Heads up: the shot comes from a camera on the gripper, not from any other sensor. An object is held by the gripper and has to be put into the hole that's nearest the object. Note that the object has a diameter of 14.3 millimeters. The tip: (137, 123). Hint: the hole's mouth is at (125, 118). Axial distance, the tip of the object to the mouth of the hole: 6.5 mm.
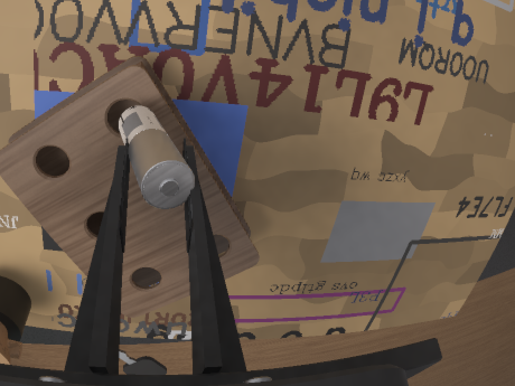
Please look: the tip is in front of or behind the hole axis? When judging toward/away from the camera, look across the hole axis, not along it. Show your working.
Tip at (137, 123), hole at (125, 118)
Gap along the axis ≈ 6.5 mm
Pushed straight in, it lands at (138, 118)
Its miss has a component of 2.8 px toward the viewer
Scale that way ≈ 2.43 px/mm
Offset = 2.8 / 2.43 = 1.2 mm
=> In front
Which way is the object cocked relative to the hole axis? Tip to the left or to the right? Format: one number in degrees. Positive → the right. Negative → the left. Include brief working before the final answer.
Tip at (137, 123)
50 mm back along its center line: (168, 186)
If it were straight, that would be at (128, 190)
The difference has a component of 38.9 px to the right
At about 3.91 px/mm, that's 38.9 / 3.91 = 9.9 mm
Its back end leans asin(9.9 / 50) = 11° that way, so its tip points to the left
=> -11
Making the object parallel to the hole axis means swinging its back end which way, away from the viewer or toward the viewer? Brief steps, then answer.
Tip at (137, 123)
50 mm back along its center line: (168, 186)
If it were straight, that would be at (128, 190)
The difference has a component of 8.7 px toward the viewer
At about 3.42 px/mm, that's 8.7 / 3.42 = 2.5 mm
Its back end leans asin(2.5 / 50) = 3° that way, so its tip points away from the viewer
=> Away
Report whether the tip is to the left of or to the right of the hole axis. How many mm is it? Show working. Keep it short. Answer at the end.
Tip at (137, 123), hole at (125, 118)
Gap along the axis ≈ 6.5 mm
Pushed straight in, it lands at (138, 118)
Its miss has a component of 12.1 px to the right
Scale that way ≈ 2.58 px/mm
Offset = 12.1 / 2.58 = 4.7 mm
=> Right, 4.7 mm
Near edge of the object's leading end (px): (140, 105)
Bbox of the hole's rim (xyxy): [106, 100, 144, 136]
